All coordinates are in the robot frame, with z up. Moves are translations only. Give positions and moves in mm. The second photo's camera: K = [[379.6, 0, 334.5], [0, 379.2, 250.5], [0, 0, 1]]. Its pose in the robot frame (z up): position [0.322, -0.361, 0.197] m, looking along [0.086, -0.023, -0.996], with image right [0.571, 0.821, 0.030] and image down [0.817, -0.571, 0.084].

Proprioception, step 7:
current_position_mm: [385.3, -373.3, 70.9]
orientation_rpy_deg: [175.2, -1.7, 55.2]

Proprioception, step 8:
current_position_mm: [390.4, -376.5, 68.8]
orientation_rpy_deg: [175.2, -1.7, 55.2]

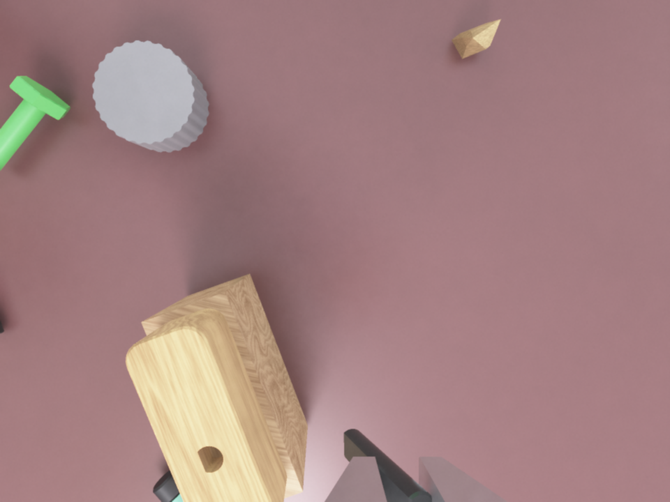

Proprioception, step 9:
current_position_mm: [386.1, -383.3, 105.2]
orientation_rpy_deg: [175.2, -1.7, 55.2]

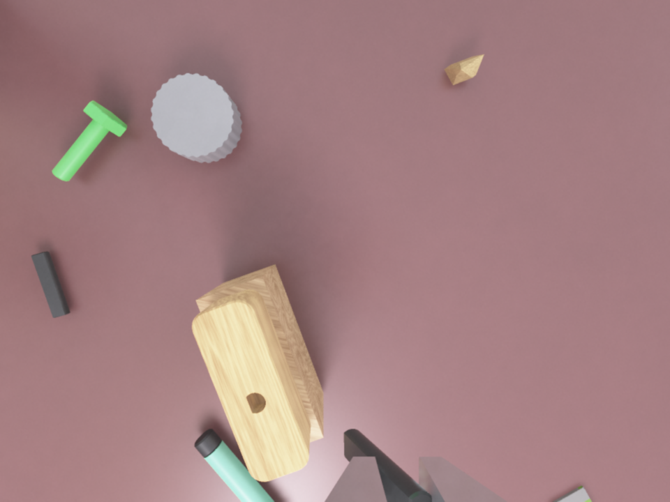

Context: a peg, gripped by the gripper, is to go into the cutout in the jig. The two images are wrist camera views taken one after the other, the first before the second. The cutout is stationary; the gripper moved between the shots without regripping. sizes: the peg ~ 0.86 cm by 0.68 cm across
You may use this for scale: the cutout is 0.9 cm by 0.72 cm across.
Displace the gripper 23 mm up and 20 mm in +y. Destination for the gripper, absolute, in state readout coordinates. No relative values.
[386.1, -363.3, 128.2]

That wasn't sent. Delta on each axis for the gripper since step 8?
[-4.3, -6.8, 36.4]

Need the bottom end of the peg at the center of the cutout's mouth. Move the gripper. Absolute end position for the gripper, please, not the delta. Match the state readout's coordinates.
[370.9, -417.6, 64.6]
